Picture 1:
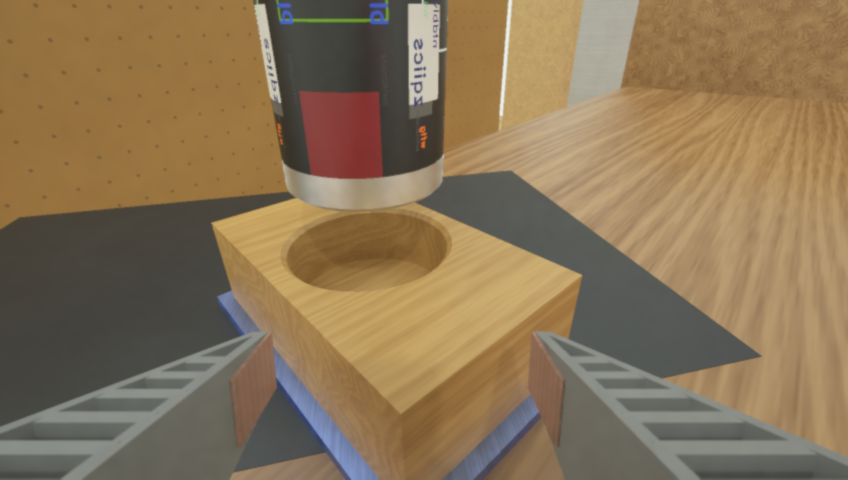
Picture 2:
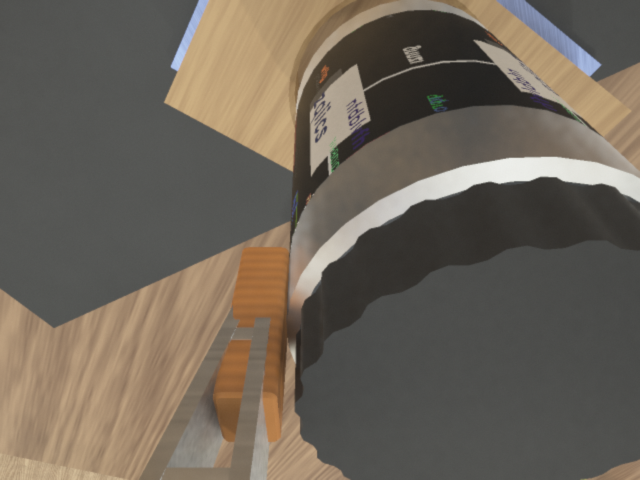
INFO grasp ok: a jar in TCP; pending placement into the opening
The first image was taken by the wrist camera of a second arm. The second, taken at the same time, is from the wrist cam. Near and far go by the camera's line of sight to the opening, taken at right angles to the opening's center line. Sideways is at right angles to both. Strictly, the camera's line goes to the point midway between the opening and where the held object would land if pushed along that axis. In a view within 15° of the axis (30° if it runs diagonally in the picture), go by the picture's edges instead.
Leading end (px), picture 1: [366, 181]
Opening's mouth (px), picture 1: [367, 241]
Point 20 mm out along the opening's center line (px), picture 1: [364, 198]
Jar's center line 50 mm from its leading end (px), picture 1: [357, 47]
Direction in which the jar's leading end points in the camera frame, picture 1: [0.00, 0.87, 0.49]
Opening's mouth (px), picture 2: [391, 99]
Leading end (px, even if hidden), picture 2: [400, 112]
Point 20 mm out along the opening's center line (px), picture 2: [399, 123]
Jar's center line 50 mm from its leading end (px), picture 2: [435, 207]
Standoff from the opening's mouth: 25.3 mm
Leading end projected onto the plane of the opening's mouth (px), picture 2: [390, 82]
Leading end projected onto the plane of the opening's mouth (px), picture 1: [371, 235]
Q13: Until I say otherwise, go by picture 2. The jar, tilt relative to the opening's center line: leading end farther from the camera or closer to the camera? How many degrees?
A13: Closer, 1°
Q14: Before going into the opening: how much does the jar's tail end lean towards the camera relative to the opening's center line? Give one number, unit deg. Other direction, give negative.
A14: -1
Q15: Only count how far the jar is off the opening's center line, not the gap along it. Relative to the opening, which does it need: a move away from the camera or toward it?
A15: away
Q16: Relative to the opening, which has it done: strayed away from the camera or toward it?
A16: toward
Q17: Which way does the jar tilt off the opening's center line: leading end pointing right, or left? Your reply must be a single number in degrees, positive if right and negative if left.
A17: -1
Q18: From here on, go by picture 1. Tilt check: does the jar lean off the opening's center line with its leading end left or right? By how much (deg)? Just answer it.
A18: Left, 1°
